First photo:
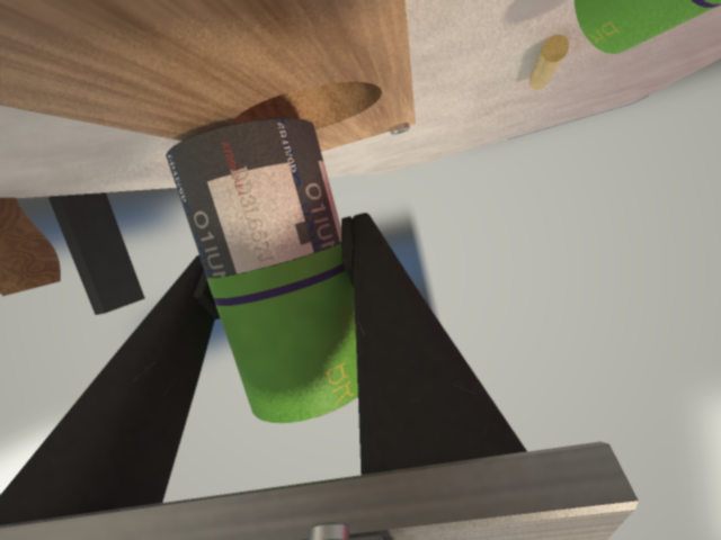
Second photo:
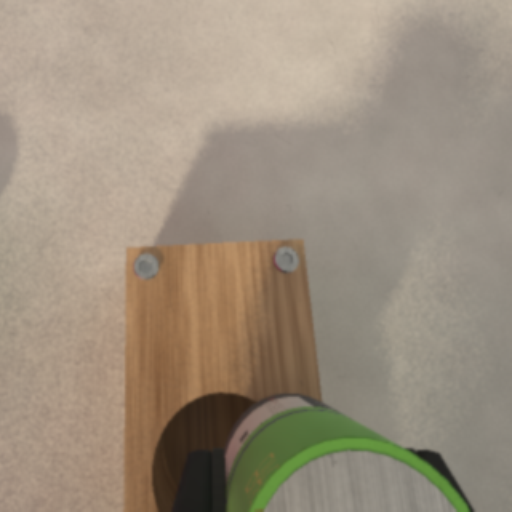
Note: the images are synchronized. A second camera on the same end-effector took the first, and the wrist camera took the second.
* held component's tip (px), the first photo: [243, 142]
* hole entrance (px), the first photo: [307, 114]
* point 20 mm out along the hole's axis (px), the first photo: [331, 204]
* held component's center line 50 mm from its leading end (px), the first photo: [304, 344]
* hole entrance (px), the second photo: [223, 472]
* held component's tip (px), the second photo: [292, 472]
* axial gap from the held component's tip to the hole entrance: 1.6 mm
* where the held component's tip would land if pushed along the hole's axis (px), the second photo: [291, 470]
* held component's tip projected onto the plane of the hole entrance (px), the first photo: [241, 134]
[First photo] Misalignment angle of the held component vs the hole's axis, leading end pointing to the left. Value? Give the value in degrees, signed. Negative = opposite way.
0
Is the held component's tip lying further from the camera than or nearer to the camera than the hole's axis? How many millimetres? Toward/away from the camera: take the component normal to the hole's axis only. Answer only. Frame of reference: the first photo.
further, 4.7 mm
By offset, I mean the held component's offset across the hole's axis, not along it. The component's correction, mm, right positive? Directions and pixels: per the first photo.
15.2 mm
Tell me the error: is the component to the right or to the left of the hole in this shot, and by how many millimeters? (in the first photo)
To the left, 15.2 millimeters
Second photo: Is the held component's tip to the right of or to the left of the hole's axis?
right
